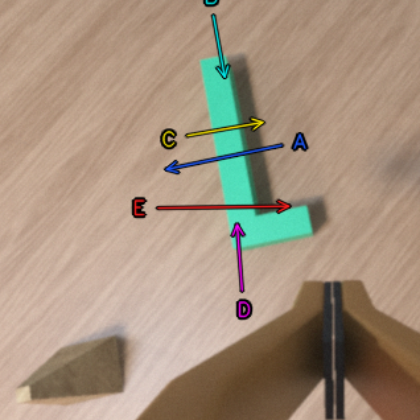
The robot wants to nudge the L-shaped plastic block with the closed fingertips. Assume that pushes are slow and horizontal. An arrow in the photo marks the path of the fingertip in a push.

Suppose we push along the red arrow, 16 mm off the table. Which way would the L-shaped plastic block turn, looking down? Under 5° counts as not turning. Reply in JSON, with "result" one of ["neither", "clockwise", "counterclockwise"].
{"result": "counterclockwise"}
